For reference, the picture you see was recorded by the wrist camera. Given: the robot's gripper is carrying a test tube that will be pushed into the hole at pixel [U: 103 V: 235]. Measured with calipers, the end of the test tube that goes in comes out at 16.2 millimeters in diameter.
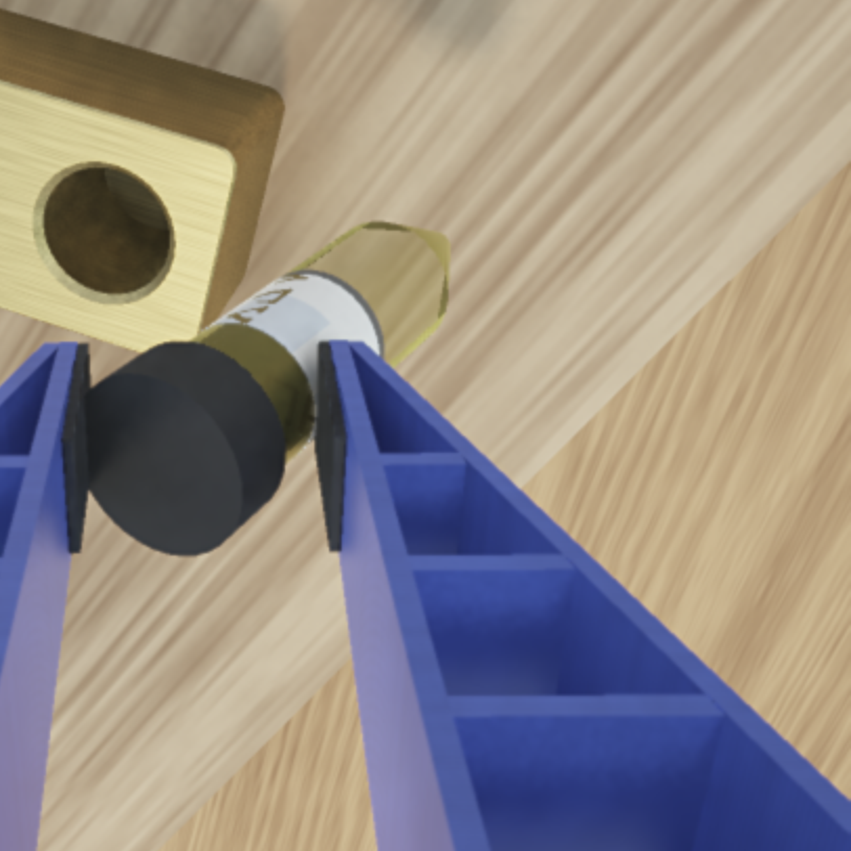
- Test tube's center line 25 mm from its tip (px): (346, 316)
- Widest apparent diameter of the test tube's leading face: 31 px
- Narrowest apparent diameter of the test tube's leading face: 27 px
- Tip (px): (436, 246)

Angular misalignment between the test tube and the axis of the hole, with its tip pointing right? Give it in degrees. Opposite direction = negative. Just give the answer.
17

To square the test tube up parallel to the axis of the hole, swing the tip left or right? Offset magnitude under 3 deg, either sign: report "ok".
Left

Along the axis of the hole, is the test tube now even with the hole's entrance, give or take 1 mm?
No

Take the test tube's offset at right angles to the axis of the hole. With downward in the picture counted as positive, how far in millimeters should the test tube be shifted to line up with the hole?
+7.1 mm

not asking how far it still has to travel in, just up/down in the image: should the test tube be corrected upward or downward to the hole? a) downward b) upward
a
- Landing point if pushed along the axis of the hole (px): (444, 223)
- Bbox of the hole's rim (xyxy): [40, 170, 167, 297]
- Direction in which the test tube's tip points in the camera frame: [0.55, -0.43, 0.72]
